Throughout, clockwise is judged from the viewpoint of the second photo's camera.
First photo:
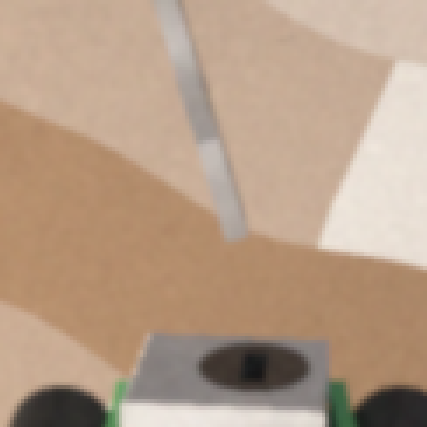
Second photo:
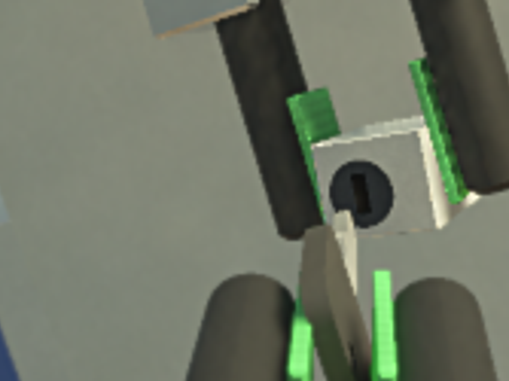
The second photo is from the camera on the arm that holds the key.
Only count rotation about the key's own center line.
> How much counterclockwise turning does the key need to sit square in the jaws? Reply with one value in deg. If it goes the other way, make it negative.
-18
